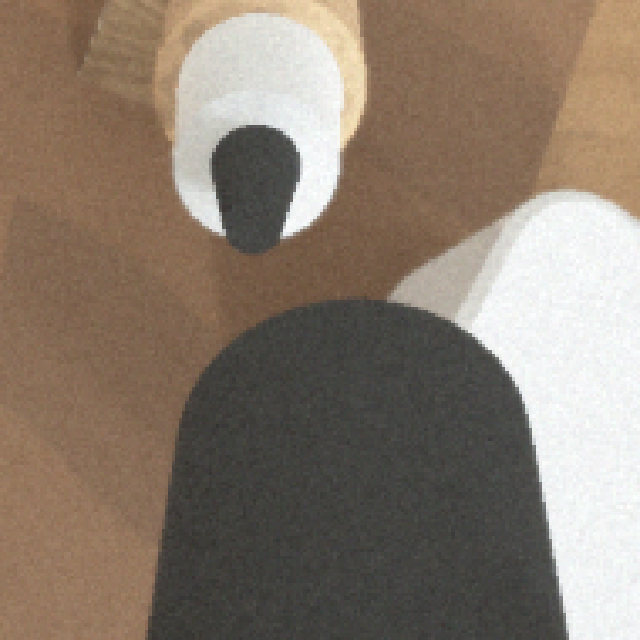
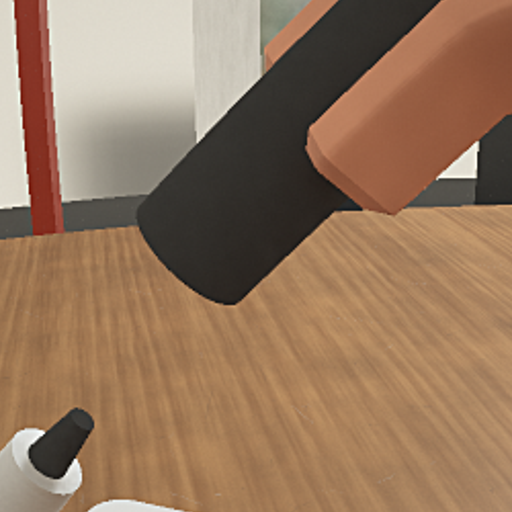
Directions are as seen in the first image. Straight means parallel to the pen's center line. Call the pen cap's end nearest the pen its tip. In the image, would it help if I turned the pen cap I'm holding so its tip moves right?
No
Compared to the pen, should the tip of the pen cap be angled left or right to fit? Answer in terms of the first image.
Left.
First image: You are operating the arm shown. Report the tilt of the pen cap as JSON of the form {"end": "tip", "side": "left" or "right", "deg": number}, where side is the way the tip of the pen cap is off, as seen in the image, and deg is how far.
{"end": "tip", "side": "right", "deg": 2}
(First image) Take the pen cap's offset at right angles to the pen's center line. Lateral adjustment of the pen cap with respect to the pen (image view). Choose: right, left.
Left
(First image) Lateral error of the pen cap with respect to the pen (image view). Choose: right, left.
Right
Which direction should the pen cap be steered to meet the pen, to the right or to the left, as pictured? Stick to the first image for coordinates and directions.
It should be steered to the left.
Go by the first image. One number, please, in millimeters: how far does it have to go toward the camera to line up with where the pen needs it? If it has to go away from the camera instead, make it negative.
-1 mm
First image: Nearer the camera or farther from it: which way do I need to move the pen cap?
Farther from it.
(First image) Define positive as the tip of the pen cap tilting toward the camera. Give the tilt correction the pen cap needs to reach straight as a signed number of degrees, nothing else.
-3
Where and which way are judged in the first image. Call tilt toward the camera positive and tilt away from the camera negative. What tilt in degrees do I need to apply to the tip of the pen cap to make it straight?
-3°
